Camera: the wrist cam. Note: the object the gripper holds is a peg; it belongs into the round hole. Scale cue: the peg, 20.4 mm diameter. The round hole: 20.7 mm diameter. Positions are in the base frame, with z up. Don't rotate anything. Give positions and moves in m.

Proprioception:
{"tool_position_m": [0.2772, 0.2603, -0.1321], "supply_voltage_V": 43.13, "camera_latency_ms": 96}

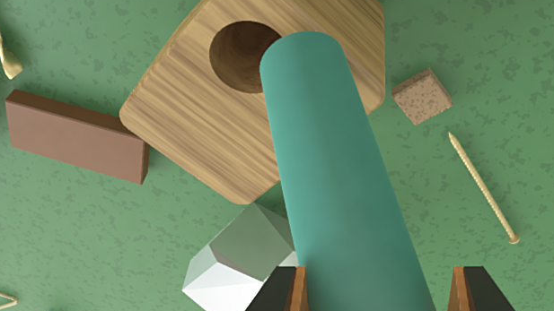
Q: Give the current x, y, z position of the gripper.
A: [0.2772, 0.2603, -0.1321]

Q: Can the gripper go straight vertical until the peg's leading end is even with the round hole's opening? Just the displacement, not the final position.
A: [0.0000, 0.0000, -0.0037]
